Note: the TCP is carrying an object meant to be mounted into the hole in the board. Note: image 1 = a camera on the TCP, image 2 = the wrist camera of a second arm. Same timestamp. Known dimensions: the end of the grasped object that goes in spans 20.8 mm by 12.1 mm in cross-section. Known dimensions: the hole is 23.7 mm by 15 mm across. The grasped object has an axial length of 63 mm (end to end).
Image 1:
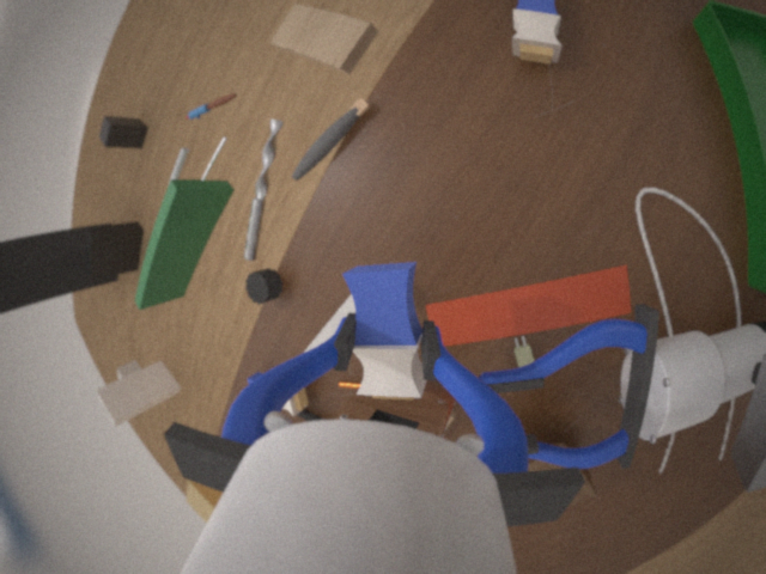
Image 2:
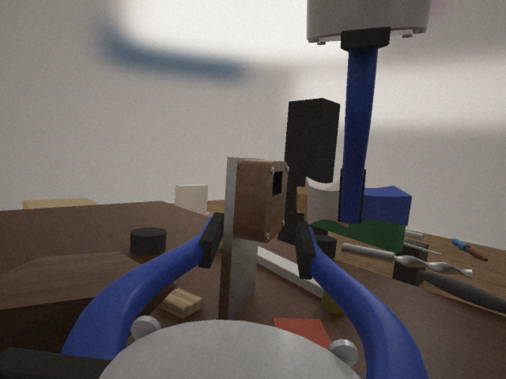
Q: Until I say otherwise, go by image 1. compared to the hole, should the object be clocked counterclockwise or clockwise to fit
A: clockwise
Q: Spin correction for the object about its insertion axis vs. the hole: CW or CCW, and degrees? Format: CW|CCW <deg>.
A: CW 7
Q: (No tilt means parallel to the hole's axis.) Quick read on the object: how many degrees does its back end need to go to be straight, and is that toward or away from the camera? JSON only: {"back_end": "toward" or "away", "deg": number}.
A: {"back_end": "toward", "deg": 2}
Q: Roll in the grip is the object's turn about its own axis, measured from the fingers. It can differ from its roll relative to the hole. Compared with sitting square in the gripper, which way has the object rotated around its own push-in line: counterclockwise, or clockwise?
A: It has rotated clockwise, by 12 degrees.
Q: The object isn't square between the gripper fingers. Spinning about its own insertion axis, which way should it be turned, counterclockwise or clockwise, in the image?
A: counterclockwise
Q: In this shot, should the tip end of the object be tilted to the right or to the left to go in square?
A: It should be tilted to the left.
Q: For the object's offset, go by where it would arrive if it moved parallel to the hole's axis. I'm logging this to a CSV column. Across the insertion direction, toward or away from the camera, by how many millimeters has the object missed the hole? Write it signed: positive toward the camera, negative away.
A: -9.9
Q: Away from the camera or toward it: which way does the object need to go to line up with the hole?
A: toward
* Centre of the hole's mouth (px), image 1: [392, 424]
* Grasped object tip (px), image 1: [395, 392]
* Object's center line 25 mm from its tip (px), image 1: [390, 348]
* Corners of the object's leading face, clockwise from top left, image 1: [379, 386], [417, 387], [412, 399], [373, 398]
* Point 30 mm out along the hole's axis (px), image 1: [400, 373]
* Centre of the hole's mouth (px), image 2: [277, 183]
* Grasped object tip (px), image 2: [296, 199]
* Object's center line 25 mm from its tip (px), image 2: [336, 201]
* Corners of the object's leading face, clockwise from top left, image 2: [296, 187], [297, 193], [296, 212], [295, 203]
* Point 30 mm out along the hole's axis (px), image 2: [325, 187]
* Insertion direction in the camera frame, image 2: [-0.94, -0.10, 0.32]
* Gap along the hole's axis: 12.4 mm
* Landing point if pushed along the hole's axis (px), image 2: [277, 196]
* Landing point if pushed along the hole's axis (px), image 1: [392, 411]
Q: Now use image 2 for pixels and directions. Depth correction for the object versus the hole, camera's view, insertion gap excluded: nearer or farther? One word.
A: nearer
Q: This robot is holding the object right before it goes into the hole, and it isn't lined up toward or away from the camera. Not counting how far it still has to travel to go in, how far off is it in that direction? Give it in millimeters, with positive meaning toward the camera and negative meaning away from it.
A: -4.7 mm
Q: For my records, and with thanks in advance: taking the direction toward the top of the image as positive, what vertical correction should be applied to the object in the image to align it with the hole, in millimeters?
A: +8.8 mm
